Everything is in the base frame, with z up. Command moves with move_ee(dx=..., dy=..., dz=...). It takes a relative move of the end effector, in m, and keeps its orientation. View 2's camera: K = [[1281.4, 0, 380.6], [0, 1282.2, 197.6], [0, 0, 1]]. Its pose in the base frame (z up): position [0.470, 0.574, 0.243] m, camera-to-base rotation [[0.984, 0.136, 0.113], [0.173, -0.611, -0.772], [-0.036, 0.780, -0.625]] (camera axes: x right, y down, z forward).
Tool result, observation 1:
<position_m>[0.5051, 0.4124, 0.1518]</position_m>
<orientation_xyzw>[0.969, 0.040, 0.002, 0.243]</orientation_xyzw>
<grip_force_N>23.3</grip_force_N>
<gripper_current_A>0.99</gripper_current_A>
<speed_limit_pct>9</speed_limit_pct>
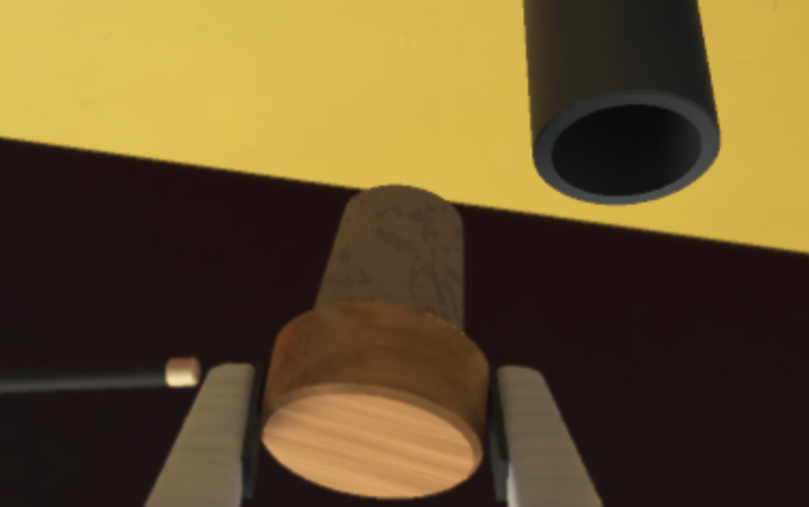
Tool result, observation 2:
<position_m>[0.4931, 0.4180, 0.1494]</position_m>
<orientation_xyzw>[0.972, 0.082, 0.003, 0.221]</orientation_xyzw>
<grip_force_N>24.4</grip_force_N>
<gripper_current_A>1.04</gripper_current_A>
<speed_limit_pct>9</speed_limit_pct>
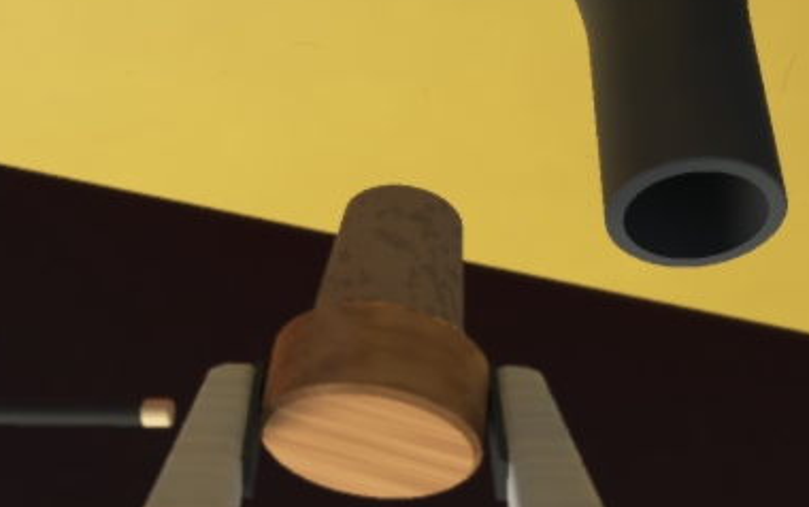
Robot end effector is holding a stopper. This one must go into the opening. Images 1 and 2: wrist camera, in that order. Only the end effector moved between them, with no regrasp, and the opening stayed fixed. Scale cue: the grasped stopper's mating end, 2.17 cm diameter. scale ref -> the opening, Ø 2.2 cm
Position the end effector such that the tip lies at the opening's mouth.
move_ee(dx=0.0442, dy=0.0076, dz=-0.0029)
